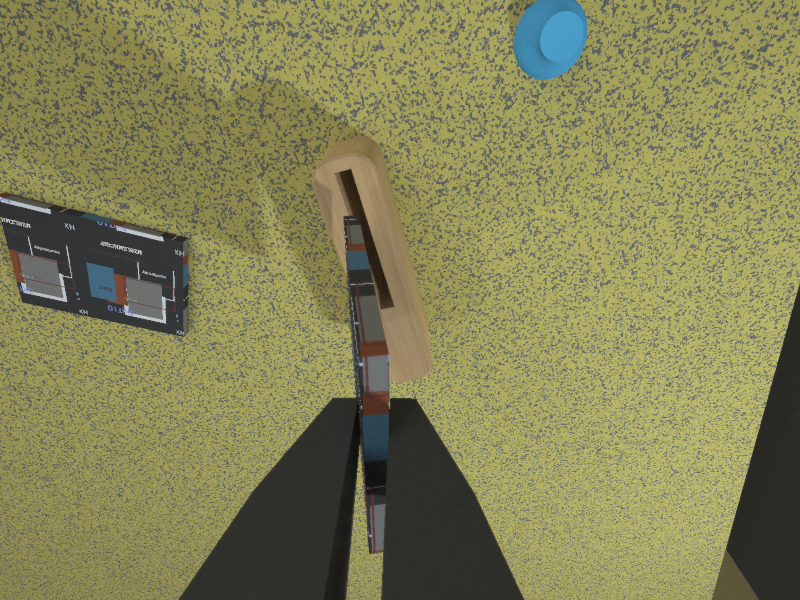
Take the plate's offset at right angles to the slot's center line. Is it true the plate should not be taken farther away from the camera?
Yes
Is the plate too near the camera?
No
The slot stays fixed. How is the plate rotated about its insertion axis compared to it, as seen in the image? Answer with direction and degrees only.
clockwise 15 degrees
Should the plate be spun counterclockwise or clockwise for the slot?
Counterclockwise
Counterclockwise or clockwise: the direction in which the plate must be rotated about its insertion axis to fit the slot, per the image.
counterclockwise
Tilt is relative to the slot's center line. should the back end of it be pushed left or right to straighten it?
left
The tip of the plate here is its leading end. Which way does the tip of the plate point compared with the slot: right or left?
Left
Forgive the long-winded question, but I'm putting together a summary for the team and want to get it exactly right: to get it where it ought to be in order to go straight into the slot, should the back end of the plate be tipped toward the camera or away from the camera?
Away
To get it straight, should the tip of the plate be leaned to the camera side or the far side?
Lean it 5° to the camera side.
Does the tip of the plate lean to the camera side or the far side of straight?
It leans to the far side, by 5°.
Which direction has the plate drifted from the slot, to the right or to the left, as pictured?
It has drifted to the left.
